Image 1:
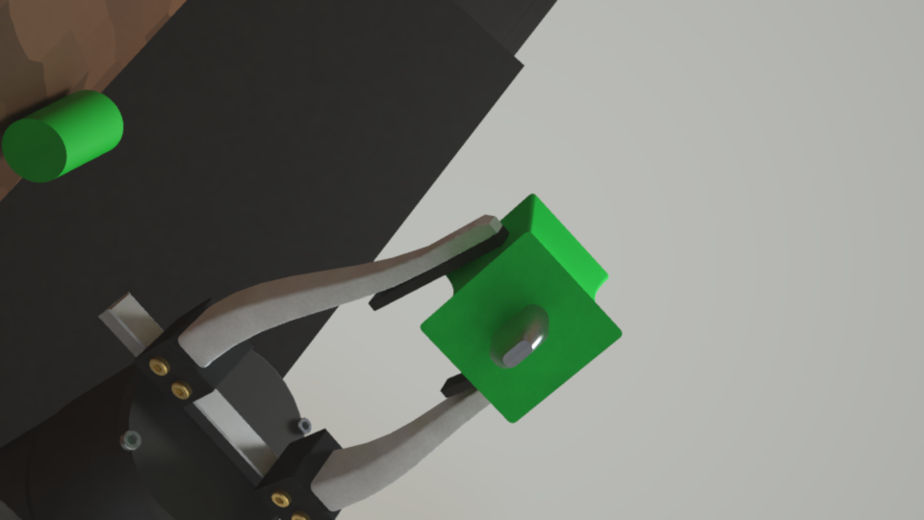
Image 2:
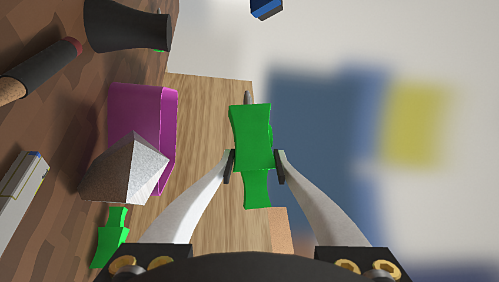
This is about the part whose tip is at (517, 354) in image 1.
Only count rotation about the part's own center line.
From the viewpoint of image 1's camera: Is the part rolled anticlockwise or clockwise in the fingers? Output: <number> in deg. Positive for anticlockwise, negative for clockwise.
6

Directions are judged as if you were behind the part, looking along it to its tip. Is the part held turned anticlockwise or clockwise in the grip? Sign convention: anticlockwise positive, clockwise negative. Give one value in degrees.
-6

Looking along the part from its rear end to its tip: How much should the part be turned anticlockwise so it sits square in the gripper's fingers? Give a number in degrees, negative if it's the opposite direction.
6

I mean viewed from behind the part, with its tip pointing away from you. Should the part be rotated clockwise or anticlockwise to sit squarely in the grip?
Anticlockwise
